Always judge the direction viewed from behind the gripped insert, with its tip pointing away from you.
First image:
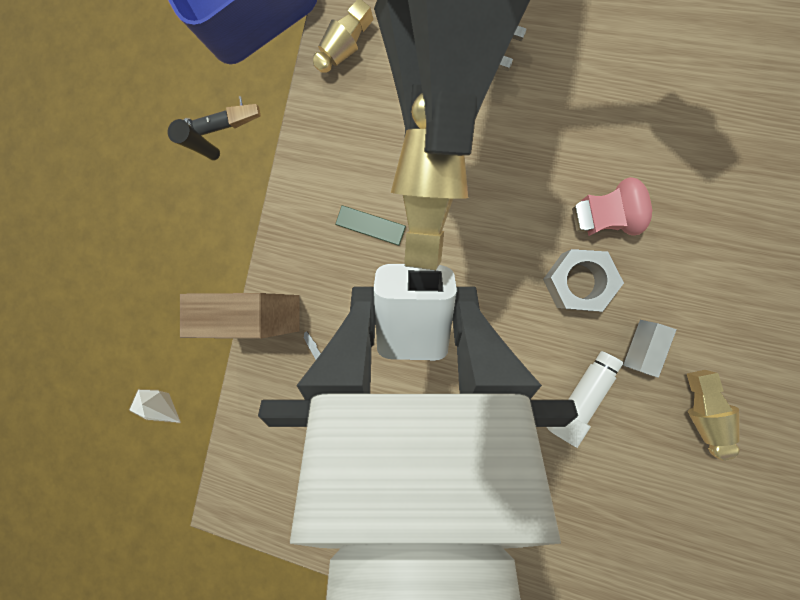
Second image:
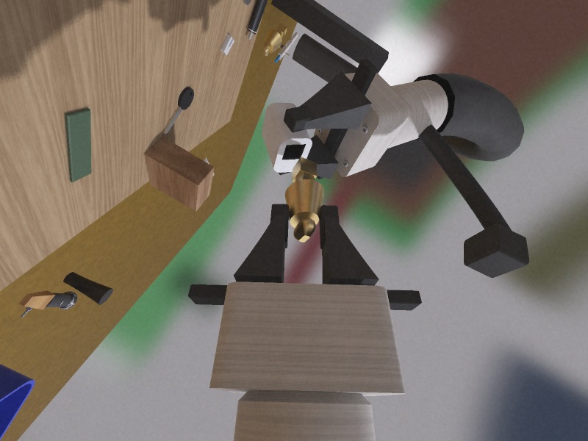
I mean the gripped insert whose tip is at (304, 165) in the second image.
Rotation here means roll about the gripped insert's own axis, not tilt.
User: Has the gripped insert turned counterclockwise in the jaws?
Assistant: No
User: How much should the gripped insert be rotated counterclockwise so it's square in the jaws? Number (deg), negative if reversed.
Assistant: +26
